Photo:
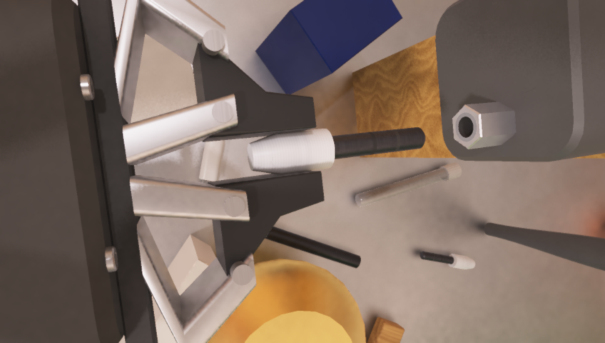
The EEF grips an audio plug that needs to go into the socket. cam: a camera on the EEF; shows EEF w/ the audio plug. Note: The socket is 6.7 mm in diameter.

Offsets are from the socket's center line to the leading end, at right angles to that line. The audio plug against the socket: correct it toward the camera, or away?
away
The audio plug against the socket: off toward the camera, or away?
toward the camera
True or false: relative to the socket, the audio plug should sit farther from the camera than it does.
True
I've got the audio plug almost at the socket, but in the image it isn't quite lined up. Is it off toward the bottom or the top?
bottom
